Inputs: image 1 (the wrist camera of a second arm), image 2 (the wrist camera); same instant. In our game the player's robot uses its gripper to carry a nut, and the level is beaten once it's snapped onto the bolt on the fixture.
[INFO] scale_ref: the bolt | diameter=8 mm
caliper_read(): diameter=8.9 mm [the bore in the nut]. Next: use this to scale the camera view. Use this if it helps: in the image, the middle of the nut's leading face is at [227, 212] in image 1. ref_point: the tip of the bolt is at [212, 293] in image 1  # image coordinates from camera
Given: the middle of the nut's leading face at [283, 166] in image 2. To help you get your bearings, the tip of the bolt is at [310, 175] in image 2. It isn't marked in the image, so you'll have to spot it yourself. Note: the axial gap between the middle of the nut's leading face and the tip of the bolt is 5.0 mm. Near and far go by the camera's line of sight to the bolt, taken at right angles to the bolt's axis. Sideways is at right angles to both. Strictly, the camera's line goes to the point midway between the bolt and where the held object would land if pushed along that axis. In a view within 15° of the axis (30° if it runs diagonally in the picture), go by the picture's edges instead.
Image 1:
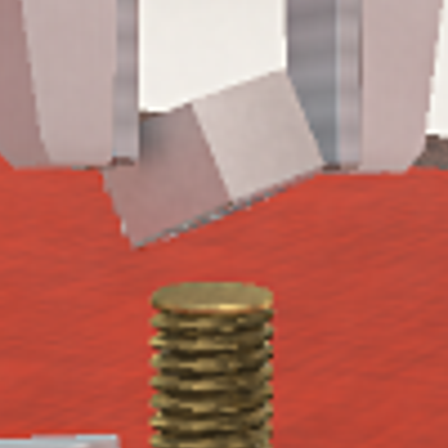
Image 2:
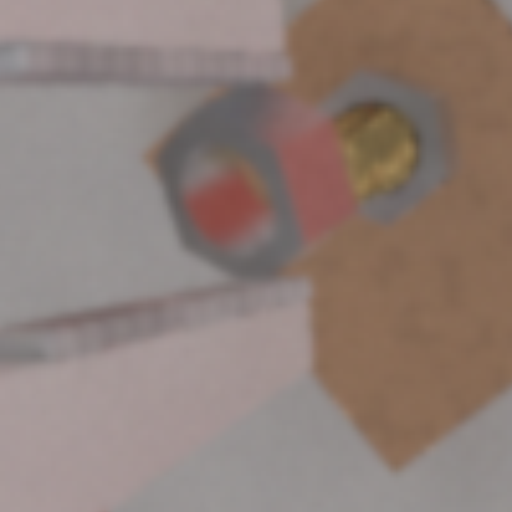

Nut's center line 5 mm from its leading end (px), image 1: [197, 138]
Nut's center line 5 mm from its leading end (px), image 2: [242, 191]
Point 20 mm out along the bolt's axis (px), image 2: [220, 213]
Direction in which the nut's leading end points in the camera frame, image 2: [0.52, -0.36, 0.78]
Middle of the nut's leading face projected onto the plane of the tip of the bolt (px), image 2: [303, 159]
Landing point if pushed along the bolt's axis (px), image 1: [227, 289]

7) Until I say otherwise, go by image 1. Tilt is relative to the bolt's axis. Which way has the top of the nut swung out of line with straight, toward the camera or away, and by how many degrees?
Away from the camera, 12°

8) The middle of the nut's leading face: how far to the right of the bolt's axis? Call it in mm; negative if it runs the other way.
0.9

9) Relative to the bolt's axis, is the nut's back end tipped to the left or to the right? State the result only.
Left

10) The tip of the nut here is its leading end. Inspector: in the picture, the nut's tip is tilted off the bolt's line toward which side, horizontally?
Right

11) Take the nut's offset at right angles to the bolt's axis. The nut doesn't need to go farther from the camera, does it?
No, it doesn't.

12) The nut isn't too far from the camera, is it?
Yes, it is.

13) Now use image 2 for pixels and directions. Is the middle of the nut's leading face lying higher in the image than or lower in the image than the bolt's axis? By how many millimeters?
1.4 mm higher
